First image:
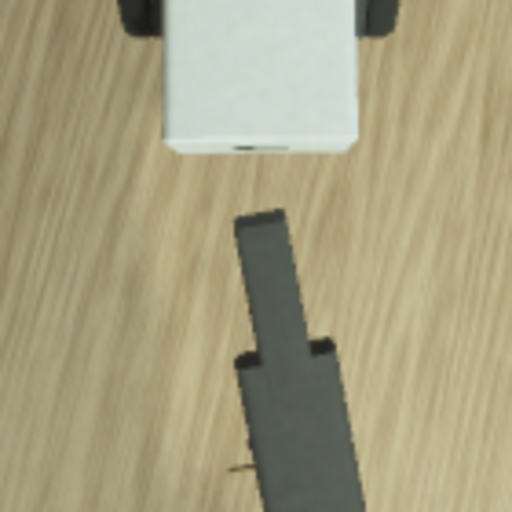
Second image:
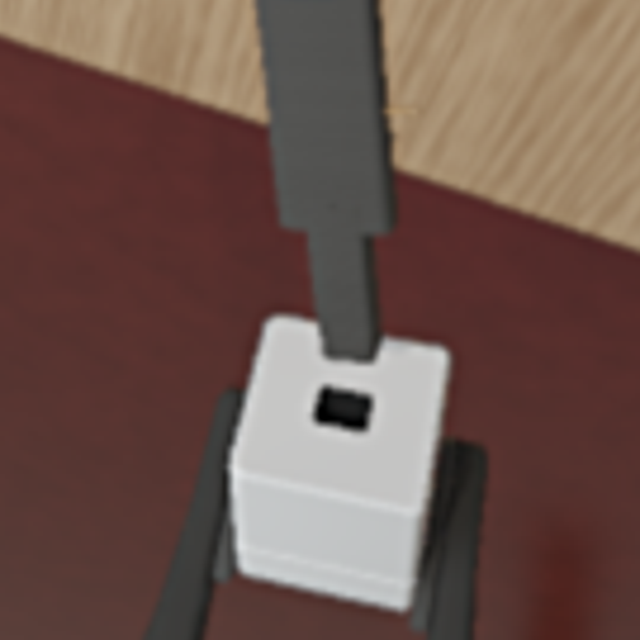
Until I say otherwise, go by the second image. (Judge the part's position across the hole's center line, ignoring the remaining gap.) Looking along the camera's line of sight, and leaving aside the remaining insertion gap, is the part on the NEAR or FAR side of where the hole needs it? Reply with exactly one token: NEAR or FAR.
FAR

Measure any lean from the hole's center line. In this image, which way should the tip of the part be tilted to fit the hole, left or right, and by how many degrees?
Left, 6.3 degrees

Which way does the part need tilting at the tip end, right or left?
Left

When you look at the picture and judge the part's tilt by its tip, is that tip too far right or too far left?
The tip is too far right.

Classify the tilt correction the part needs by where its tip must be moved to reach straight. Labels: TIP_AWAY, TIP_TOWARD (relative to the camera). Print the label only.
TIP_AWAY

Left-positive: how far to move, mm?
0.7 mm

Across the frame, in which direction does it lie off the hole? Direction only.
right

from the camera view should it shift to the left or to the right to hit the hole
to the left
